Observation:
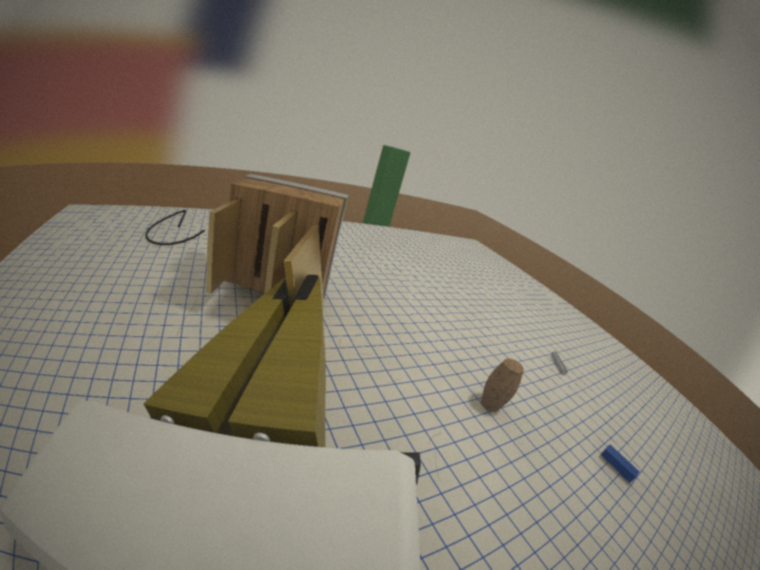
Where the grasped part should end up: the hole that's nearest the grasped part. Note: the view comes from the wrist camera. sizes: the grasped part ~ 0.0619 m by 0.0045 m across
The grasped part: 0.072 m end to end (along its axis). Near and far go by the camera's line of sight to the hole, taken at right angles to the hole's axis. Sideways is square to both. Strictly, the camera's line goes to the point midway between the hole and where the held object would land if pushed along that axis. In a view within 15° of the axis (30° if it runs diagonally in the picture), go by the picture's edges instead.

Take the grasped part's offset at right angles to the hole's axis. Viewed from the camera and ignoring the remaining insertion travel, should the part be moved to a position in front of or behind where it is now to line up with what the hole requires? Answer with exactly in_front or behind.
in_front

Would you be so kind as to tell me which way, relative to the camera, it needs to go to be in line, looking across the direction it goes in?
Toward the camera

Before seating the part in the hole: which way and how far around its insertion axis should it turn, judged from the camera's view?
clockwise 14°

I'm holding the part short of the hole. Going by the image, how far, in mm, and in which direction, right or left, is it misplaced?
5 mm, right
